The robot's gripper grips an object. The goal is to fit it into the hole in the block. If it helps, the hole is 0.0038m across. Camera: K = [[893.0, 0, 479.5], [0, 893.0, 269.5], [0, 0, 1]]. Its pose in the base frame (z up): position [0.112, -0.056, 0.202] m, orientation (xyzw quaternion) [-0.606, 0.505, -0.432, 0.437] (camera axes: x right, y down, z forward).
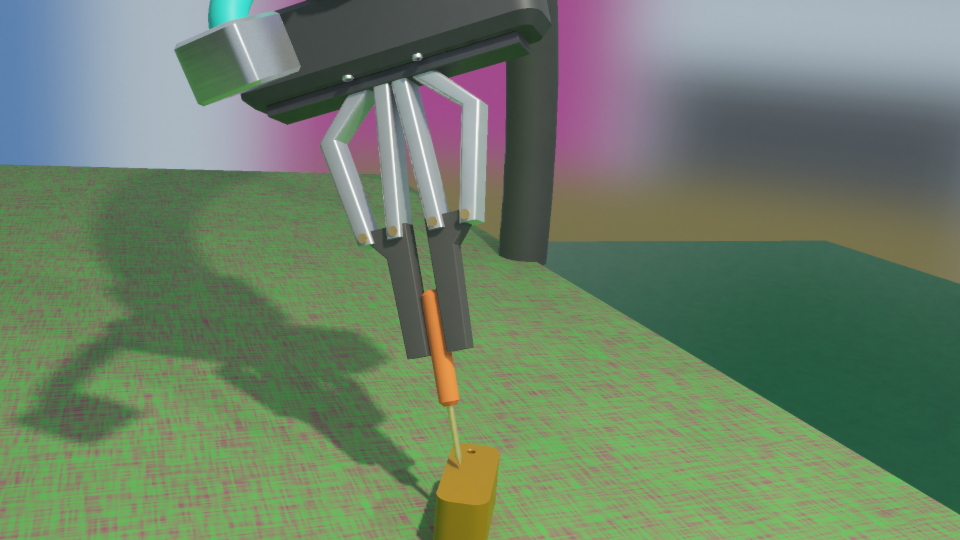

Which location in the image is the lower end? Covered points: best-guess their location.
[460, 466]
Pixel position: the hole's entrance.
[471, 451]
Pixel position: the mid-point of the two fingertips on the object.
[440, 353]
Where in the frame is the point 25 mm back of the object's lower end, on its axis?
[450, 408]
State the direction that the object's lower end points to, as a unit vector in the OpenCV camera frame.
[0.17, 0.98, -0.12]
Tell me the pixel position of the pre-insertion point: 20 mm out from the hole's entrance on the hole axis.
[474, 410]
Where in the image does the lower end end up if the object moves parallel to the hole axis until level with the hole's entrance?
[459, 469]
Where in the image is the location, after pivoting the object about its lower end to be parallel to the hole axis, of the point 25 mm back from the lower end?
[464, 412]
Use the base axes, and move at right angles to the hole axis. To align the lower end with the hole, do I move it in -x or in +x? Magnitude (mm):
19 mm +x
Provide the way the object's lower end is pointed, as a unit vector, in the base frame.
[-0.33, -0.29, -0.90]
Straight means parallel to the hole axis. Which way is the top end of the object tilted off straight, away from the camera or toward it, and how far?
Away from the camera, 21.4 degrees
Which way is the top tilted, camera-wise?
Away from the camera.
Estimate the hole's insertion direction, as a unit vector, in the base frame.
[0.00, 0.00, -1.00]
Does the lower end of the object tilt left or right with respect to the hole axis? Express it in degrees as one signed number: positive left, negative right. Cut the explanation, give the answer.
-14.8
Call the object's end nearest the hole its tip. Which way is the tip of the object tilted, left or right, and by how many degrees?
Right, 14.8 degrees
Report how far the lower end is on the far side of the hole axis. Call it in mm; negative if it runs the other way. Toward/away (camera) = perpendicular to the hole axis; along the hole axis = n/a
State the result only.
-19
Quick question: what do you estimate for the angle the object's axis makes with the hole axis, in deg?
25.9
